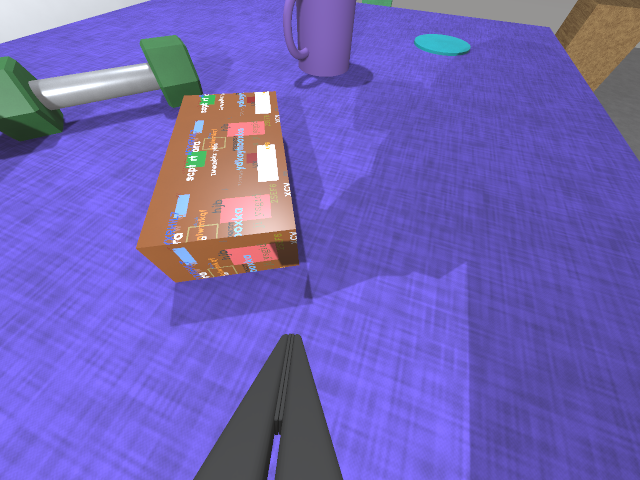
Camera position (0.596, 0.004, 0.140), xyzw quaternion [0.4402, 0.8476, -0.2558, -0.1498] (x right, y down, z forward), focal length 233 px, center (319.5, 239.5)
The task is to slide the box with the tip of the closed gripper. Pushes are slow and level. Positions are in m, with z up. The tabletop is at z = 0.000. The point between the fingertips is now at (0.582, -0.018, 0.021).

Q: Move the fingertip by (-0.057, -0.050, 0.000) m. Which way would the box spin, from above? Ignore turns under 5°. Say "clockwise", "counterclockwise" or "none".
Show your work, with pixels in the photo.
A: The push goes from (291, 338) to (286, 216).
In the photo, it goes mostly up.
The center of mass is at (234, 169).
The push's line passes right of the center of mass.
Pushing up, right of the center of mass, turns it counterclockwise.
Answer: counterclockwise
